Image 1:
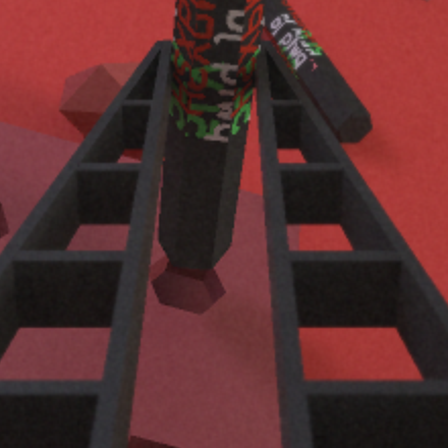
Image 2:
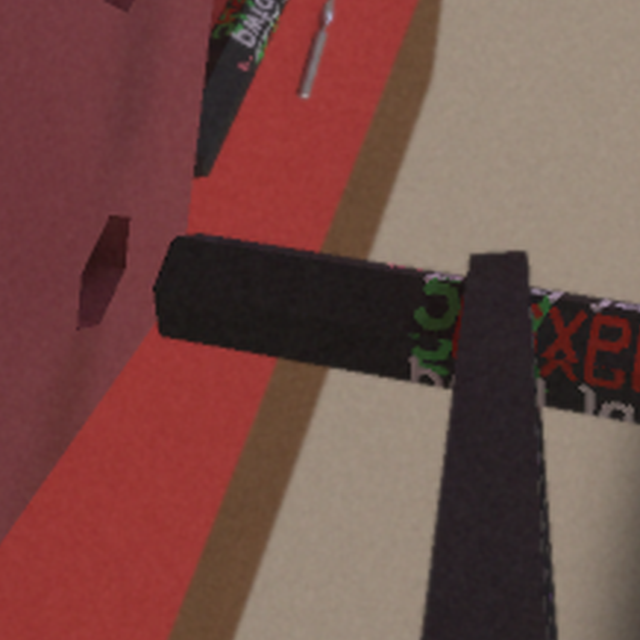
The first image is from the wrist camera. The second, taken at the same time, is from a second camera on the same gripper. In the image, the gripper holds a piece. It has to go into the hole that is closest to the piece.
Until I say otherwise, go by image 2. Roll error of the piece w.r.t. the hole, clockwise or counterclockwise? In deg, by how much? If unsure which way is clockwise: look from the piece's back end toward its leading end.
counterclockwise, 5°
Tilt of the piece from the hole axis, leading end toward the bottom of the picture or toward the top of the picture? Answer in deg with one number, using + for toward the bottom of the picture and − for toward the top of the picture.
4
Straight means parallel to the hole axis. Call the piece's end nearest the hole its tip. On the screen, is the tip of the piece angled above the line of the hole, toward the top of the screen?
No
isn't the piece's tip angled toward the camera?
no
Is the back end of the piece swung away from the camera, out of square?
No
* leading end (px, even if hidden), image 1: (193, 245)
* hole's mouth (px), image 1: (186, 281)
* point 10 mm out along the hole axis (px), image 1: (197, 249)
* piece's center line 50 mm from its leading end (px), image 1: (214, 61)
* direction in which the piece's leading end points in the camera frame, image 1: [-0.09, 0.83, 0.55]
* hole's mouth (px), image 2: (104, 271)
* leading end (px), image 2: (175, 282)
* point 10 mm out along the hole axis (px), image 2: (170, 288)
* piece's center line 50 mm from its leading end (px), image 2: (518, 341)
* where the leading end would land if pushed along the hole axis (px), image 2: (106, 264)
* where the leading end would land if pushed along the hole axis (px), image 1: (182, 279)
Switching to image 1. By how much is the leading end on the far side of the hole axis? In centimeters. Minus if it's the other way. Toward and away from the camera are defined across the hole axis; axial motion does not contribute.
0.03
